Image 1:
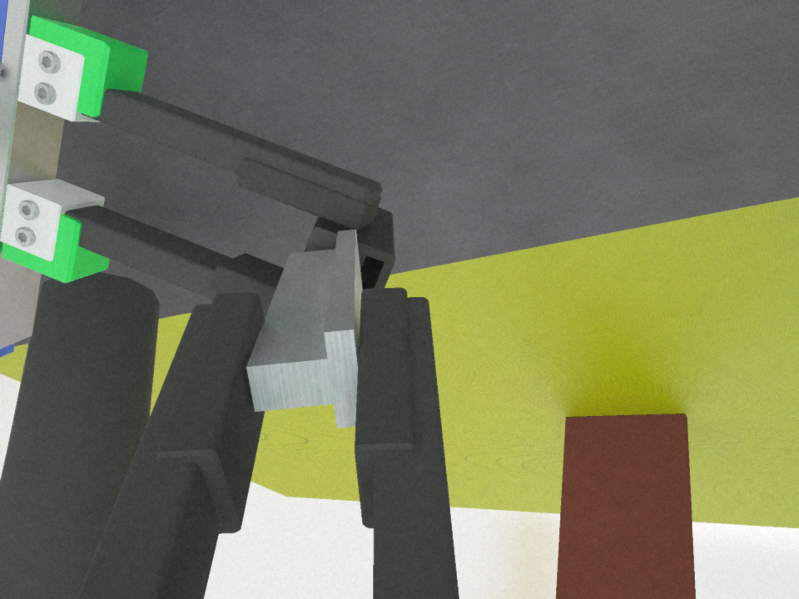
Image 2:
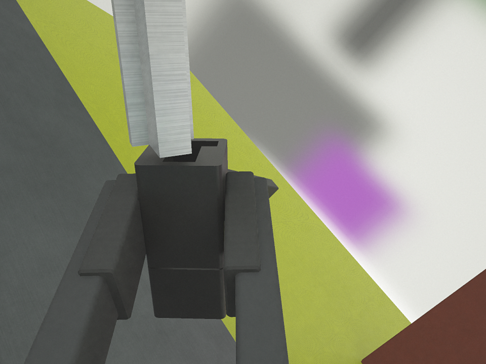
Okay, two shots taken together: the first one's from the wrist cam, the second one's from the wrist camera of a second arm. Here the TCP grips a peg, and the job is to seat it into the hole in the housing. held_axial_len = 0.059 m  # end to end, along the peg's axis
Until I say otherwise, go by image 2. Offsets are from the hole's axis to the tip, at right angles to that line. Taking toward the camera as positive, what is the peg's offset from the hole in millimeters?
4 mm
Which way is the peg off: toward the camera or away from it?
Toward the camera, 4 mm.
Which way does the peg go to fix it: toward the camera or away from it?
Away from the camera, 4 mm.
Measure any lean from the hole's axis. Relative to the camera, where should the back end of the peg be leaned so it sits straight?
Toward the camera
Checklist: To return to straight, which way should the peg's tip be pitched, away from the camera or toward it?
The tip should be pitched 2° away from the camera.
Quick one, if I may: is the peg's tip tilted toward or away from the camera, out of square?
Toward
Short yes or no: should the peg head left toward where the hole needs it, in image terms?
No
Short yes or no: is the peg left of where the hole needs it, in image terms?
Yes
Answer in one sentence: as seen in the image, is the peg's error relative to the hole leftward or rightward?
Its error is leftward.
